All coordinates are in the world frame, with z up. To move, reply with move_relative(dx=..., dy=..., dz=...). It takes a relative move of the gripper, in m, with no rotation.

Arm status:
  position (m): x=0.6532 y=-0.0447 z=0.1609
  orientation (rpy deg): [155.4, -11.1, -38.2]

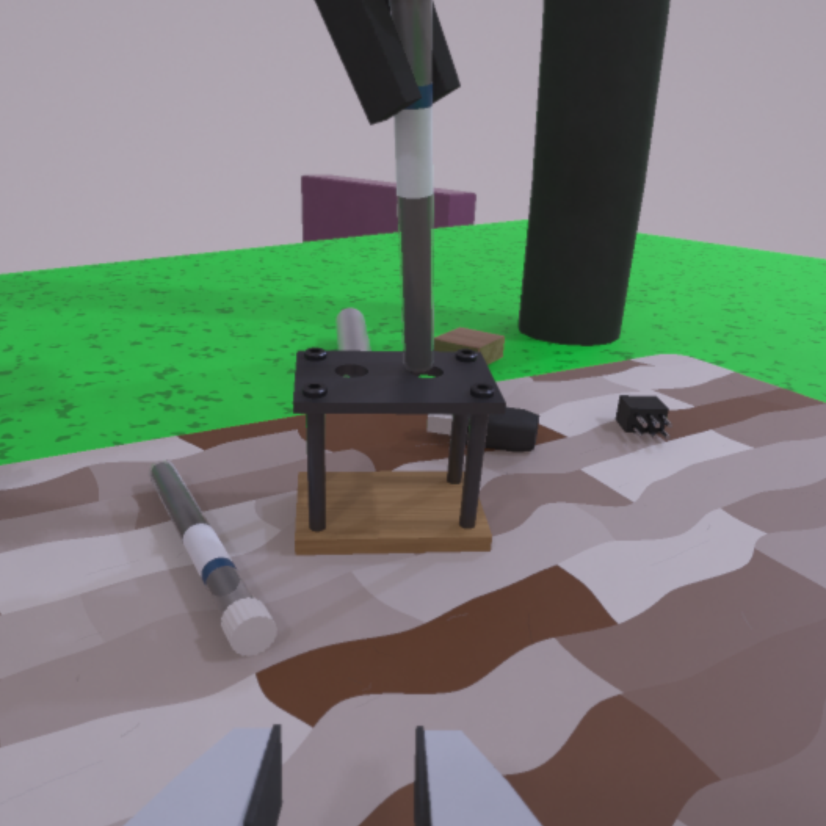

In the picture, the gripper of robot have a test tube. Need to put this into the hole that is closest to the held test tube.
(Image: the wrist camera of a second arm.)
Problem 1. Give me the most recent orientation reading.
[155.4, -11.1, -38.2]
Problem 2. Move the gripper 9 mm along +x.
move_relative(dx=0.0090, dy=0.0000, dz=0.0000)
